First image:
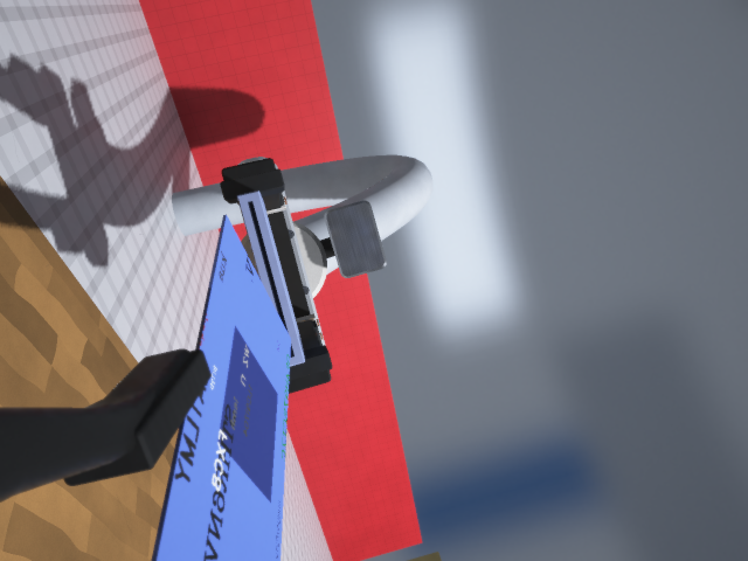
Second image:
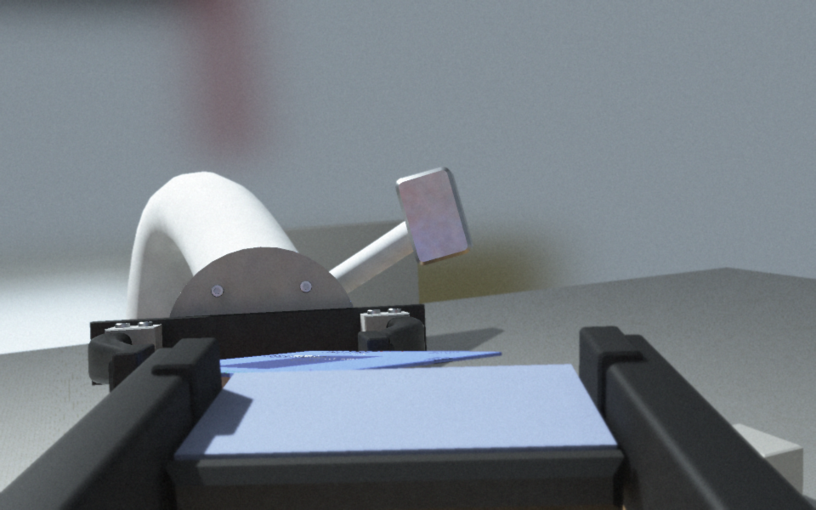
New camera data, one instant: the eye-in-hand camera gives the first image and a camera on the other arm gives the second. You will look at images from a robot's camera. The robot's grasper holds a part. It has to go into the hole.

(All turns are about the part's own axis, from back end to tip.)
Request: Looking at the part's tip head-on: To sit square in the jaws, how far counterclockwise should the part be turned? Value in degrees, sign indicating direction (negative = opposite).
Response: -1
